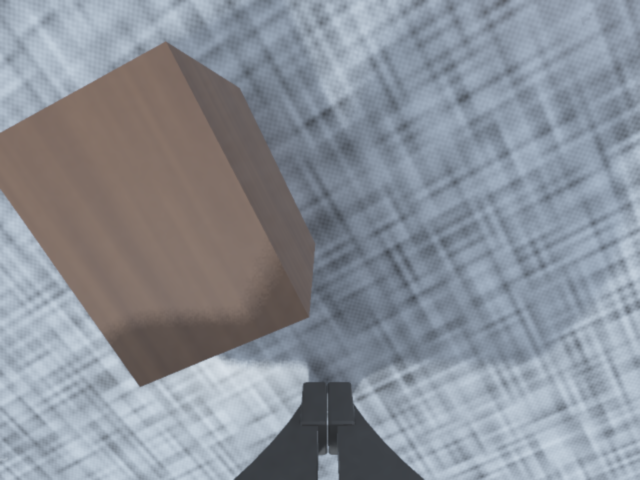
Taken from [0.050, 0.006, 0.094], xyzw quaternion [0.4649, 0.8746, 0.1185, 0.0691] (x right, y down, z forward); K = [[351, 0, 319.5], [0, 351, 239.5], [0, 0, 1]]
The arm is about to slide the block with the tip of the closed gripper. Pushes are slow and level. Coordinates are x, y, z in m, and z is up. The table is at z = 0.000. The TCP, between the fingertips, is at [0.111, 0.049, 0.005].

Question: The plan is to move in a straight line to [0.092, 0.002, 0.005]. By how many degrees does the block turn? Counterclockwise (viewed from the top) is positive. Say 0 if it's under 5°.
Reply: -24
